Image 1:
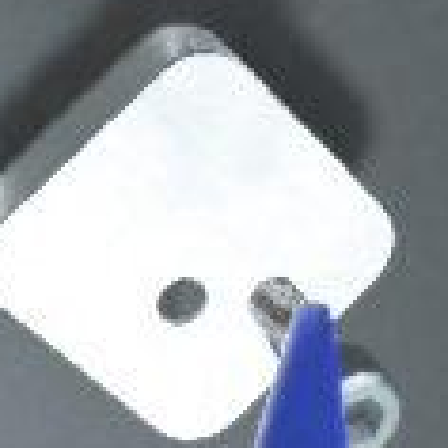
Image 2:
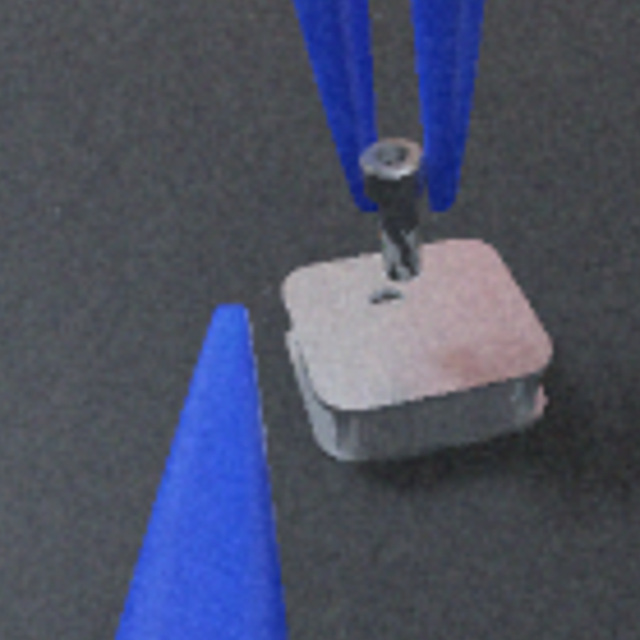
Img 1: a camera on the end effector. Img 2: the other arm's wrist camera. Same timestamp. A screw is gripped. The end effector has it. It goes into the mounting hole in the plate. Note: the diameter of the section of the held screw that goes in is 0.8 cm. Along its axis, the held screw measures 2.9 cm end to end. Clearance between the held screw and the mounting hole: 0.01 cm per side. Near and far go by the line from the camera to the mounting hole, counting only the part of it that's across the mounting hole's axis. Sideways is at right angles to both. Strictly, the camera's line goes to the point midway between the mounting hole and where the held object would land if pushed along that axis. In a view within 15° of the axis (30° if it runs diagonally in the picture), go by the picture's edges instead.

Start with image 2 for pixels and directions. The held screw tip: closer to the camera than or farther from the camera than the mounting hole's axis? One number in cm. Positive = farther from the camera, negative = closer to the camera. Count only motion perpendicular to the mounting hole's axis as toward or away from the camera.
-1.1
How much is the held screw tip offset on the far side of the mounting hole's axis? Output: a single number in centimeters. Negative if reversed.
-1.1
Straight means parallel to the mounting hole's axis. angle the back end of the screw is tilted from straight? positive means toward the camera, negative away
+2.5°
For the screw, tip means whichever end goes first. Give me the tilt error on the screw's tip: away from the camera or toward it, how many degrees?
Away from the camera, 2.5°
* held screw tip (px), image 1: (271, 298)
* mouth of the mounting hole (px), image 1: (182, 301)
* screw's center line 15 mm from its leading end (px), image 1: (312, 357)
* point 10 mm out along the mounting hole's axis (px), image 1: (198, 334)
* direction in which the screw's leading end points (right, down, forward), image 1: [-0.41, -0.28, 0.87]
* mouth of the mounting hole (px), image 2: (387, 299)
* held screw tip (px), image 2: (403, 271)
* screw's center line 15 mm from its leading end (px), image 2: (398, 213)
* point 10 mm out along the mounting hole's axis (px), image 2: (387, 264)
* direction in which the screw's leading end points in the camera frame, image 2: [0.15, 0.86, 0.49]
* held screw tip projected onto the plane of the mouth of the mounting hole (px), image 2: (403, 333)
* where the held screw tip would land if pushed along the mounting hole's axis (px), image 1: (238, 245)
